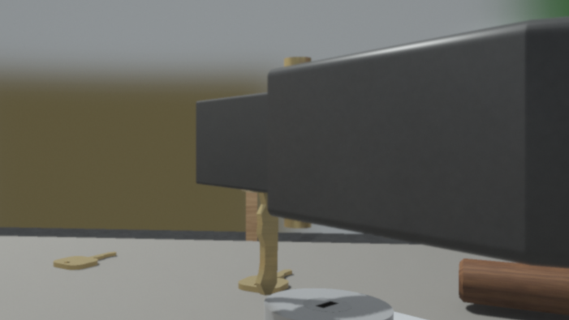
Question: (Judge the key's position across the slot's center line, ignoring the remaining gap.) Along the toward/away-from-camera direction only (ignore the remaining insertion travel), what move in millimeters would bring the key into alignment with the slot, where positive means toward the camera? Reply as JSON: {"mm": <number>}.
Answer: {"mm": 2.2}

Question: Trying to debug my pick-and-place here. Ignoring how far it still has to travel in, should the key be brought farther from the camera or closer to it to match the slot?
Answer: Closer

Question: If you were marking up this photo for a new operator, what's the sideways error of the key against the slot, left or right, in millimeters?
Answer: Left, 15.6 mm

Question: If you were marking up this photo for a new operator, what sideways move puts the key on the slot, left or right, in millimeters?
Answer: Right, 15.6 mm

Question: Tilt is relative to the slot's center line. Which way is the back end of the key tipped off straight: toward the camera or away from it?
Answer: The back end is tipped away from the camera.

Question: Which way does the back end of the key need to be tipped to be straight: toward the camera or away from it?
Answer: The back end needs to be tipped toward the camera.
